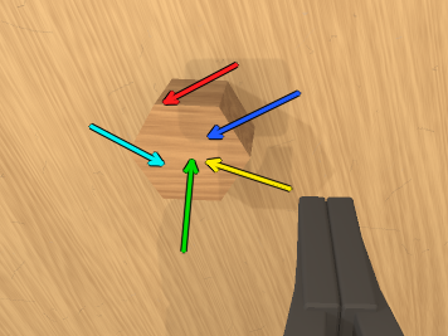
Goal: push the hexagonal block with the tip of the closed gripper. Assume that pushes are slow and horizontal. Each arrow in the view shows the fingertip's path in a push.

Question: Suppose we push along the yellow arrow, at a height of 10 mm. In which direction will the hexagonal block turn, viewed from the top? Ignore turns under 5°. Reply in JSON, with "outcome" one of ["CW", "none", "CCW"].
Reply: {"outcome": "CW"}
